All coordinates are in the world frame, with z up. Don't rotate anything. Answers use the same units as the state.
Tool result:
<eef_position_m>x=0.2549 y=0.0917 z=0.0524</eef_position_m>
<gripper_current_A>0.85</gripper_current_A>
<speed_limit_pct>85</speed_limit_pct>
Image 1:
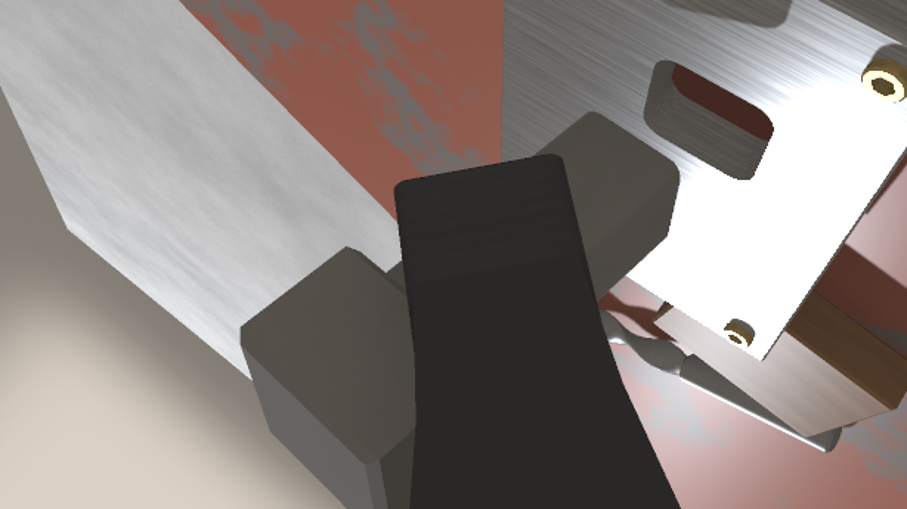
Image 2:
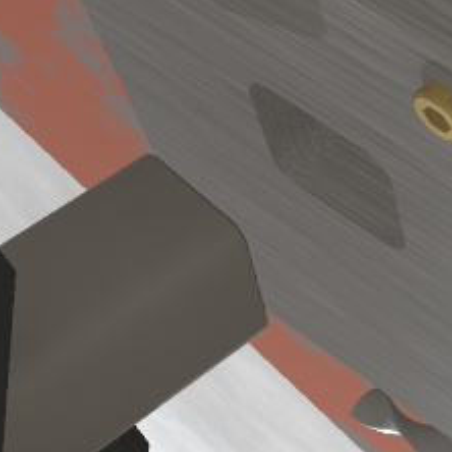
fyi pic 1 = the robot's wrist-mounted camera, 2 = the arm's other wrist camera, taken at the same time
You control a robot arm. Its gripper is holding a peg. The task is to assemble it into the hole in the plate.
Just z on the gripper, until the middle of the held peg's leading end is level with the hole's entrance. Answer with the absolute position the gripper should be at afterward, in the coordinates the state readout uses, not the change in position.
x=0.2549 y=0.0917 z=0.0406

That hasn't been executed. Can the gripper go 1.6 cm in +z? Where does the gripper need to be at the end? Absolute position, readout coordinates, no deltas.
x=0.2549 y=0.0917 z=0.0684
